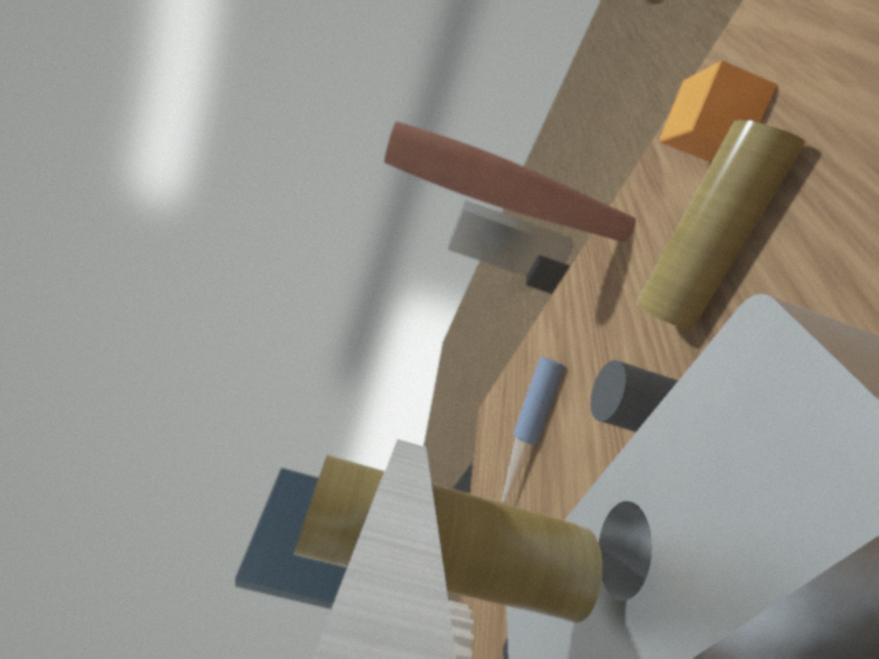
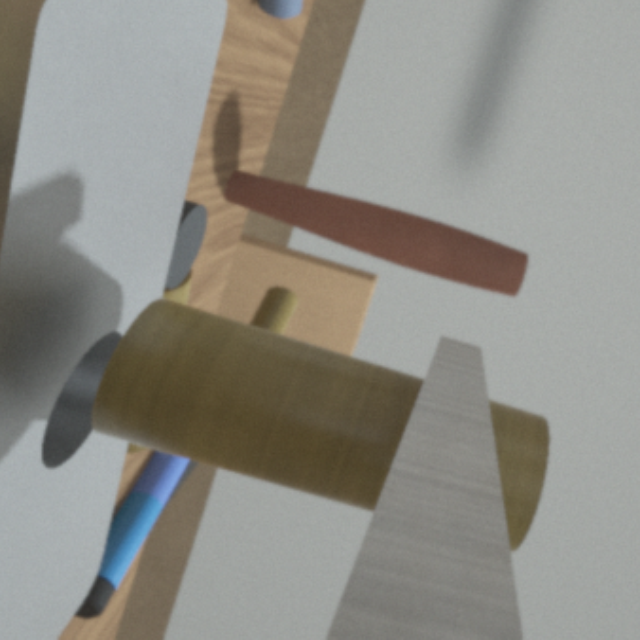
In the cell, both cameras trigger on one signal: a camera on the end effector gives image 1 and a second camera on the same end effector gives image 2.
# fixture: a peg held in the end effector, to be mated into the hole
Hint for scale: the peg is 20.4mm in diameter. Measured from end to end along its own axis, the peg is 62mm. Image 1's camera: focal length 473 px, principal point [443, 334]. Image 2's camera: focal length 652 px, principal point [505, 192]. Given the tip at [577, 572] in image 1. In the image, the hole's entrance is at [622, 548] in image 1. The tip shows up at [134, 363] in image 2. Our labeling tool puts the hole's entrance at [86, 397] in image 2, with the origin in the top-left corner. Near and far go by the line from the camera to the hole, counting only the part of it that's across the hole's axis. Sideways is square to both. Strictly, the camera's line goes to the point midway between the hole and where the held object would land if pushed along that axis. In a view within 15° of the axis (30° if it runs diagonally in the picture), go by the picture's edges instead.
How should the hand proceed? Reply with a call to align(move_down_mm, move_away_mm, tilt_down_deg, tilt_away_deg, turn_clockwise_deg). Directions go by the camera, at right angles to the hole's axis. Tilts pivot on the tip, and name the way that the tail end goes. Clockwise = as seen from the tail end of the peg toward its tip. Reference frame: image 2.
align(6.3, 7.5, -1, 0, 0)

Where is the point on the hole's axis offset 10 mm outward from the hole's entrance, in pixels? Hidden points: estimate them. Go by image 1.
[582, 537]

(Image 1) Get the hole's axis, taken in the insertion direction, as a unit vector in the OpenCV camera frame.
[0.95, 0.30, 0.13]

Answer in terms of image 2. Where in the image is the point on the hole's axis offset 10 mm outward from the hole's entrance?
[151, 415]

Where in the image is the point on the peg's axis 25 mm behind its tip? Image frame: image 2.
[297, 412]

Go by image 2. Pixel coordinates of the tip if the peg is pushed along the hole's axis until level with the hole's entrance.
[89, 351]

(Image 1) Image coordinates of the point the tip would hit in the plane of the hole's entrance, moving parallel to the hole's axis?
[603, 578]

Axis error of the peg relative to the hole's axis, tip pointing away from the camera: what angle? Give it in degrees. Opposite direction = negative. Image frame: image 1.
1
